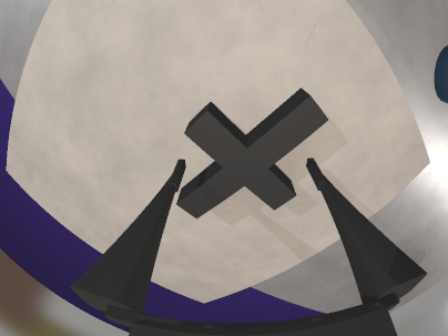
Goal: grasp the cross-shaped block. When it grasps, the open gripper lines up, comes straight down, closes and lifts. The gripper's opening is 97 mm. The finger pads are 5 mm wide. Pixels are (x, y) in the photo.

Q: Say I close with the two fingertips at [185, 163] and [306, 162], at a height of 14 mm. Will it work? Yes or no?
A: Yes
